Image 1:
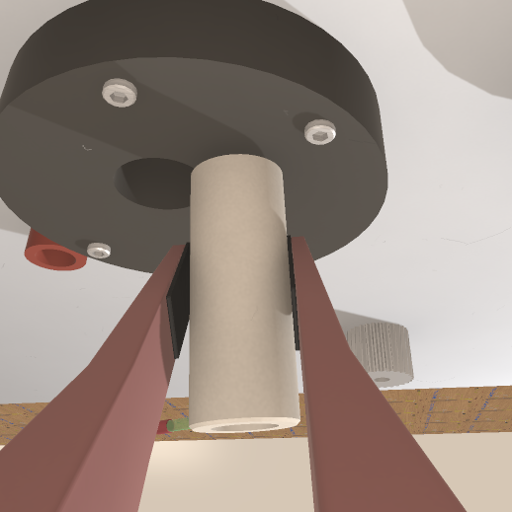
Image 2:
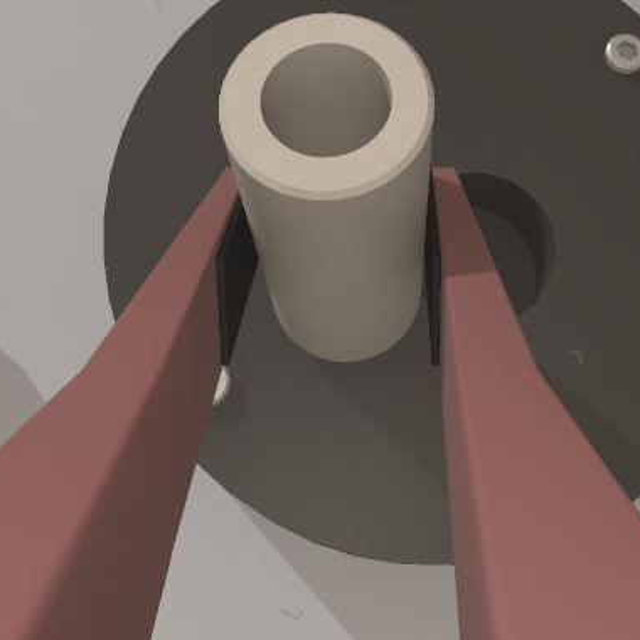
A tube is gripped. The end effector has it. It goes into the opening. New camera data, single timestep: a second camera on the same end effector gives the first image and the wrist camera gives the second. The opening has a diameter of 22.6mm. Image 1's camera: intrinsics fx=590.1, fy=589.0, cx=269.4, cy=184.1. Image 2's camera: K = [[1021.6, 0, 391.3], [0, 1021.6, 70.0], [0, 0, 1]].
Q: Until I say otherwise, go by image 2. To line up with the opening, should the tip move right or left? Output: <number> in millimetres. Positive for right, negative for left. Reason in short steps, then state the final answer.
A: Tip at (347, 287), opening at (478, 246)
Gap along the axis ≈ 3.1 mm
Pushed straight in, it lands at (346, 292)
Its miss has a component of 114.3 px left
Scale that way ≈ 6.98 px/mm
Offset = 114.3 / 6.98 = 16.4 mm
So: 16.4
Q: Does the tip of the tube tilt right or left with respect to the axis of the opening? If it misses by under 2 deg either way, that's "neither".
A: right
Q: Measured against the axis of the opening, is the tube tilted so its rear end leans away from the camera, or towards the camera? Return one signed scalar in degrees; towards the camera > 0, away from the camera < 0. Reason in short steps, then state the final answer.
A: If it were straight, the tube would be seen about 14° from end-on
It's seen about 20° from end-on
Its rear end leans 20 - 14 = 6° away from the camera, so its tip points towards the camera
So: -6
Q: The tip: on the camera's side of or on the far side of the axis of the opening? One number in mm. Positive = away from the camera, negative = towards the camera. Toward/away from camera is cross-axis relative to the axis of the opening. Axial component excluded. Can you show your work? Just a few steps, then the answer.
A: Image 2: tip at (347, 287), opening at (478, 246)
Image 1: tip at (236, 177), opening at (161, 185)
Let g be the gap along the axis, d the offset away from image 2's camera, and s the offset to the right in image 2
s ≈ -16.4 mm
In image 2 it looks -13.2 mm out along the axis: 0.3 g + 0.94 d + 0.17 s = -13.2
In image 1 it looks -3.9 mm out along the axis: 0.84 g + 0.54 d = -3.9
Solving: g = 3.1 mm, d = -12.1 mm
So: -12.1
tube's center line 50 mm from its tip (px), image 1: (244, 412)
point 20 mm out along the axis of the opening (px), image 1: (151, 260)
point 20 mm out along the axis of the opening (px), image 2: (499, 203)
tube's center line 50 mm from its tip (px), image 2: (327, 111)
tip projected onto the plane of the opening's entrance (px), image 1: (237, 166)
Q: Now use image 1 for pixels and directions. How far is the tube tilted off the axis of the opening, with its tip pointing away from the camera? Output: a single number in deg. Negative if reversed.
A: -5
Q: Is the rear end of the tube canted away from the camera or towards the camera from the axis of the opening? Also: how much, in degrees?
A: away, 5 deg
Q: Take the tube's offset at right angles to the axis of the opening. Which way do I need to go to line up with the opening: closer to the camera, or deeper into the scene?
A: Deeper into the scene.
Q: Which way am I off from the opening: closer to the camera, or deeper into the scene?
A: Closer to the camera.
